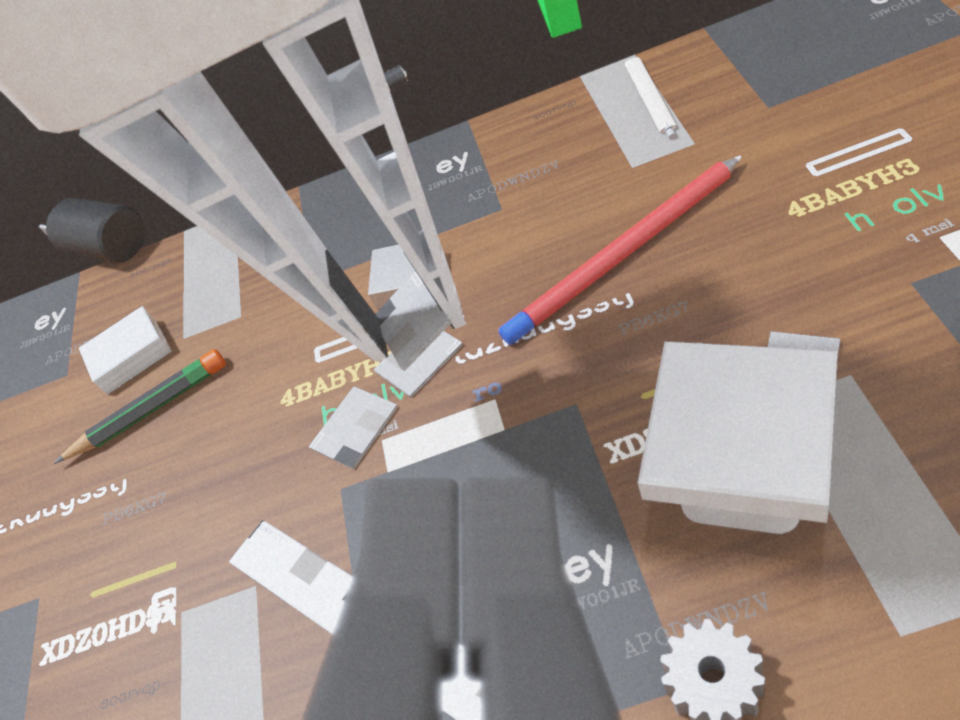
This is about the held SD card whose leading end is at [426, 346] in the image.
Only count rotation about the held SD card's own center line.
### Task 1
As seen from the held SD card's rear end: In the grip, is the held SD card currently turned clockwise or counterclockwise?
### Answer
Clockwise
